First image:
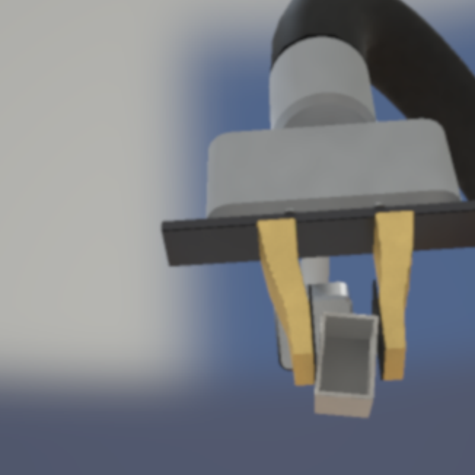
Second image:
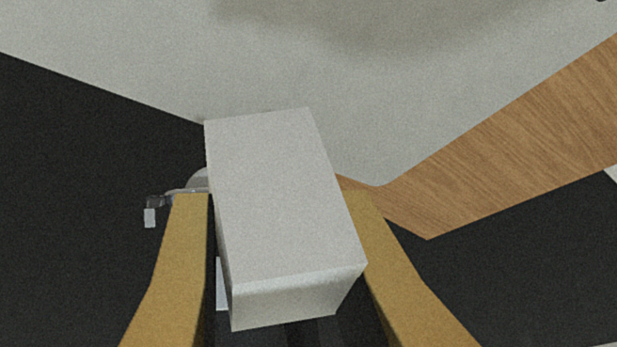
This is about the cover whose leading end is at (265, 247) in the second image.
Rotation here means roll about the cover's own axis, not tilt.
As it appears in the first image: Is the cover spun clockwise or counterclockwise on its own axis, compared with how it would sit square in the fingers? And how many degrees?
Clockwise, 9°
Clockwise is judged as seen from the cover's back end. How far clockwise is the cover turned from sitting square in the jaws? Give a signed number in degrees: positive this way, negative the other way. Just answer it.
-9
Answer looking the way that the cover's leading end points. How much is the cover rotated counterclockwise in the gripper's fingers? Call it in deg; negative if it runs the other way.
9
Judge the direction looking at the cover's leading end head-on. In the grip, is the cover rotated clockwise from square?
Yes
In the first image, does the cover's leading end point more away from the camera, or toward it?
Toward
